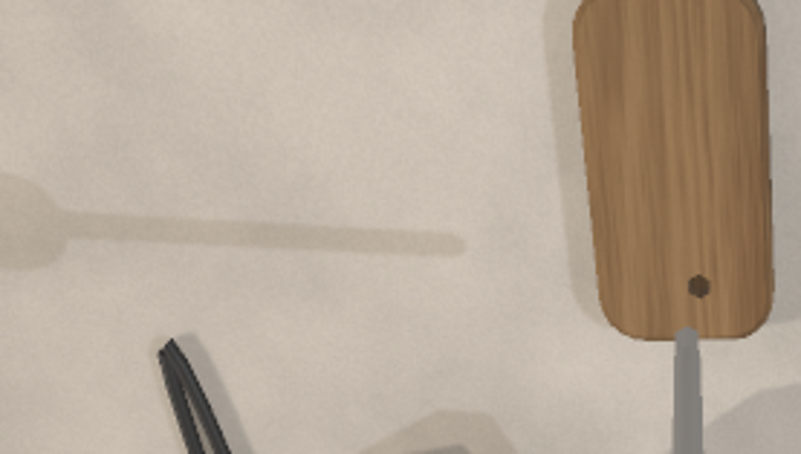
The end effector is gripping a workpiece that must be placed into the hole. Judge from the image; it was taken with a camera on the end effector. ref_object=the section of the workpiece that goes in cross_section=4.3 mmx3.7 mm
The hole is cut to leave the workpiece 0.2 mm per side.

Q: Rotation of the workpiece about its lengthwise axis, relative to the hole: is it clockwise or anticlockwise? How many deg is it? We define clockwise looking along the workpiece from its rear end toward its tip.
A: Hard to tell from this view: probably between 24 deg clockwise and 7 deg anticlockwise. A closer look or another angle would help.

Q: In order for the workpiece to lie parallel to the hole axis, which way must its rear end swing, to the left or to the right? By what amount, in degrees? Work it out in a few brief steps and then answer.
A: Tip at (687, 337)
30 mm back along its center line: (687, 409)
If it were straight, that would be at (667, 410)
The difference has a component of 19.5 px to the right
At about 6.81 px/mm, that's 19.5 / 6.81 = 2.9 mm
Its rear end leans asin(2.9 / 30) = 6° that way, so its tip points to the left
=> 6 deg left

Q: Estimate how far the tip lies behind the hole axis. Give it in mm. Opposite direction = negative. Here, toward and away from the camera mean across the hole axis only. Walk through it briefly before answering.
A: Tip at (687, 337), hole at (699, 286)
Gap along the axis ≈ 36.5 mm
Pushed straight in, it lands at (706, 268)
Its miss has a component of 20.1 px toward the viewer
Scale that way ≈ 5.15 px/mm
Offset = 20.1 / 5.15 = 3.9 mm
=> -3.9

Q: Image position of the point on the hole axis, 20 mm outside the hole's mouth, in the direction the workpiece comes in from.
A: (688, 323)
